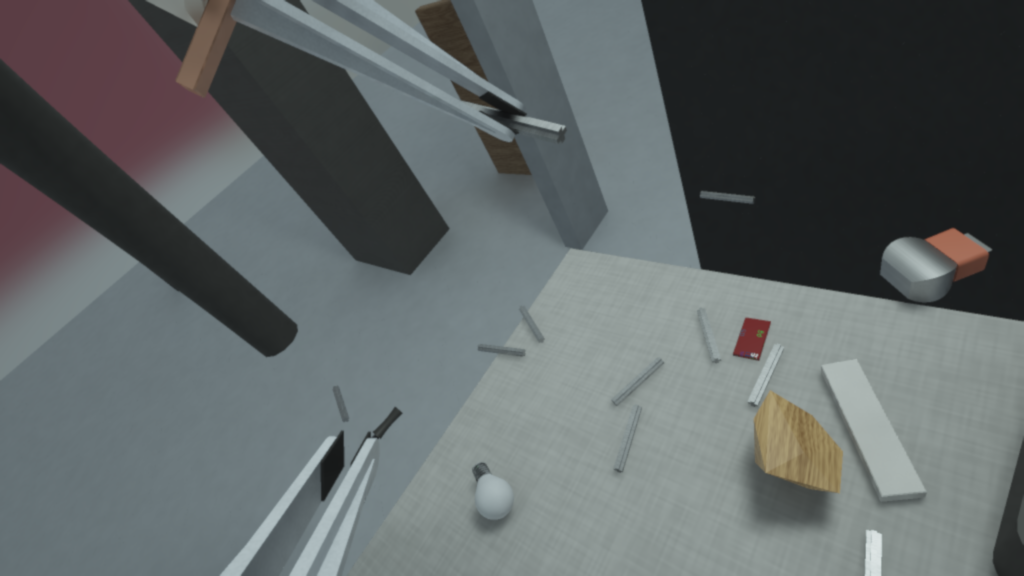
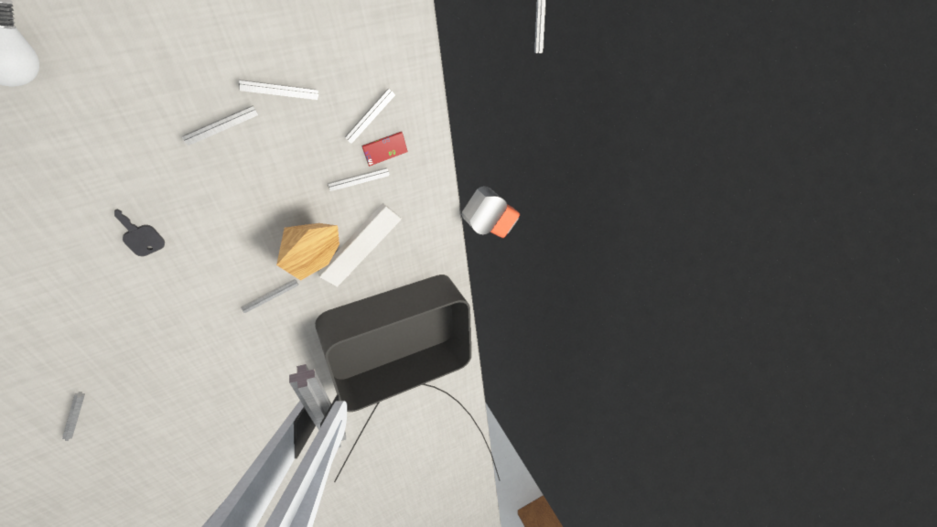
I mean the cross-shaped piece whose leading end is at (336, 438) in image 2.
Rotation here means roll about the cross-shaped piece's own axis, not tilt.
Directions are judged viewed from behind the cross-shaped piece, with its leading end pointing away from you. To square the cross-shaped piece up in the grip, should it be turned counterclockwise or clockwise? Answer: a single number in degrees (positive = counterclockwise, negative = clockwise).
-17

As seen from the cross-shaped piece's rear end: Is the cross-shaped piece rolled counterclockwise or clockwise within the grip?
counterclockwise

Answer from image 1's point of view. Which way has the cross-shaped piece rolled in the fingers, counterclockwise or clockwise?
clockwise
